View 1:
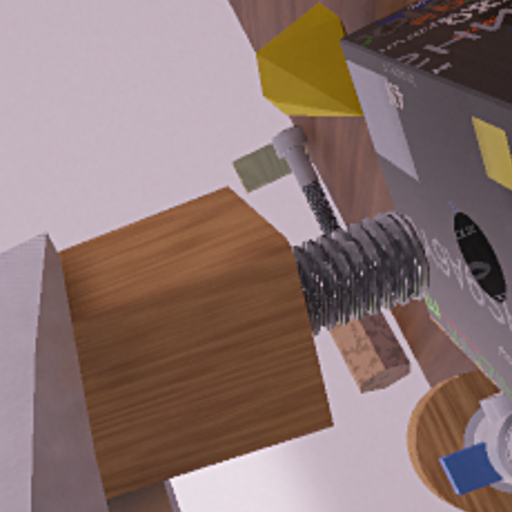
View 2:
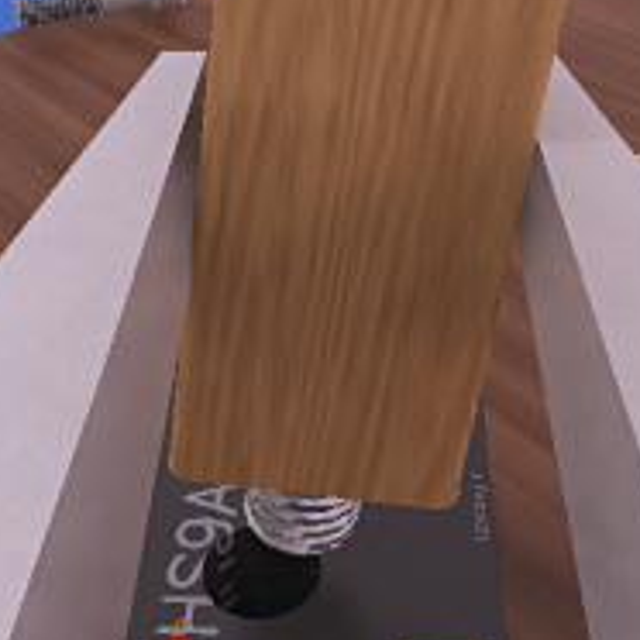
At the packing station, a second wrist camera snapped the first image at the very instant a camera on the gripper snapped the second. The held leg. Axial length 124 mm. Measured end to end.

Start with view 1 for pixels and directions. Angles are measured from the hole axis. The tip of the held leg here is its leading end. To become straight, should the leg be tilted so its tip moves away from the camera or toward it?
It should be tilted so its tip moves toward the camera.

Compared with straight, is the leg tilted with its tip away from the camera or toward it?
It's tilted with its tip away from the camera.

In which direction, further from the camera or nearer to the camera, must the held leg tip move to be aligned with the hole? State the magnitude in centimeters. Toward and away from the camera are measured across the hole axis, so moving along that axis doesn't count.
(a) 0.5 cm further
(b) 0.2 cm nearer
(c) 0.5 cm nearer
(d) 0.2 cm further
d

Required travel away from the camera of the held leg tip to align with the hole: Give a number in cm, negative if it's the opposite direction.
0.2

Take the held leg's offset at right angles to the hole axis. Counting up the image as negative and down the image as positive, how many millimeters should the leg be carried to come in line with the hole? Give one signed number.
+5 mm

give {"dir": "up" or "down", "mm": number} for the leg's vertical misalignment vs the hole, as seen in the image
{"dir": "up", "mm": 5}

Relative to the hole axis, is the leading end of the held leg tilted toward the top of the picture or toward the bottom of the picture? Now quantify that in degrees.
down, 4 deg

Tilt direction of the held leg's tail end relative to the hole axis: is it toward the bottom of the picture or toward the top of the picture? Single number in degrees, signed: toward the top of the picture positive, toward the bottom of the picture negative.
4
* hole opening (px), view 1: (479,257)
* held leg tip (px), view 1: (407,253)
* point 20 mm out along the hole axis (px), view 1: (363,306)
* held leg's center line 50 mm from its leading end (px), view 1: (124,354)
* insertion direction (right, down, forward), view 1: [0.89, -0.41, -0.19]
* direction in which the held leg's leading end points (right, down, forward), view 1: [0.94, -0.34, -0.05]
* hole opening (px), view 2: (261,569)
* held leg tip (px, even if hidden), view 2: (301,508)
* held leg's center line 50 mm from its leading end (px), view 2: (347,216)
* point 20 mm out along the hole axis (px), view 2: (256,457)
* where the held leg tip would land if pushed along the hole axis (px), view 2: (302,565)
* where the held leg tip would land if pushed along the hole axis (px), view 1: (468,227)

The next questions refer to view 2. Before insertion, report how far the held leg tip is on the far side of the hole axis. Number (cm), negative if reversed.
0.0
